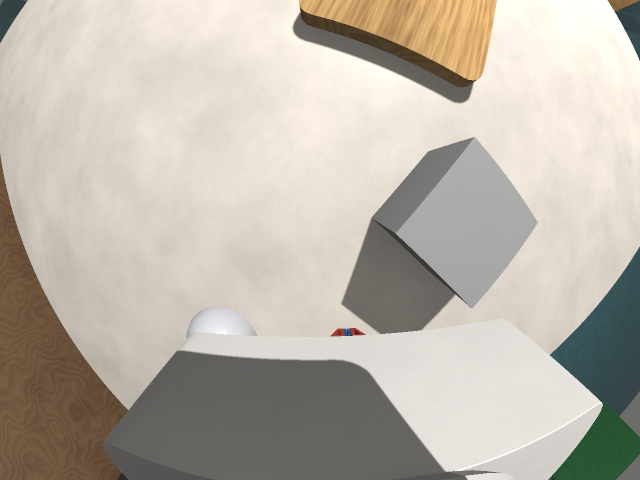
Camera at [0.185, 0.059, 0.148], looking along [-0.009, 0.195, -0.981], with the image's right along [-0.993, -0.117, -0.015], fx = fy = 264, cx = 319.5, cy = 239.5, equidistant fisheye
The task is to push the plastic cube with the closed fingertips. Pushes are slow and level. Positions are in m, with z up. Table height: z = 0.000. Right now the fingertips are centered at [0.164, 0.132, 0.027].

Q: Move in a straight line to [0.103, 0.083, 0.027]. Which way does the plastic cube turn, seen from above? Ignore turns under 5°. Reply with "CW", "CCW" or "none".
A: CCW

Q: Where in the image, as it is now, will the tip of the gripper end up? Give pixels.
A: [471, 256]

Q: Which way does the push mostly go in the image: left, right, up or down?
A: right

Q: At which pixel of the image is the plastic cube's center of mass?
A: [451, 219]
